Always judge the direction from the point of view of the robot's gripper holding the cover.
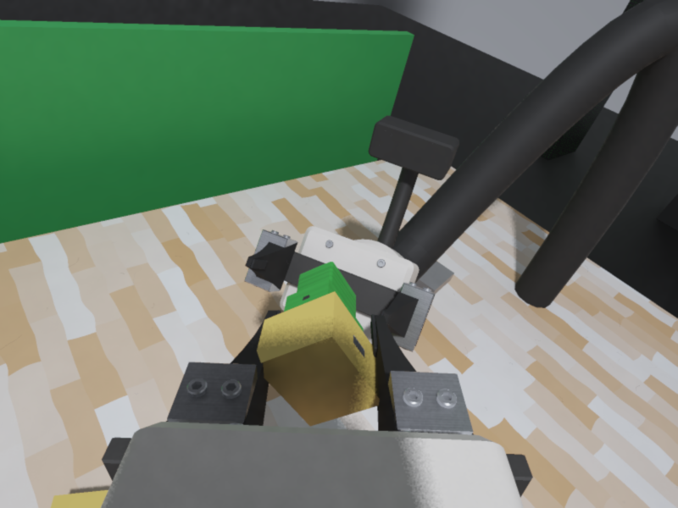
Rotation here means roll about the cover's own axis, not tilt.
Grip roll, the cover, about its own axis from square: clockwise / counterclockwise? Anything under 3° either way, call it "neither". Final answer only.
Counterclockwise
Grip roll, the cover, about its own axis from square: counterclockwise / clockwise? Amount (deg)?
Counterclockwise, 32°
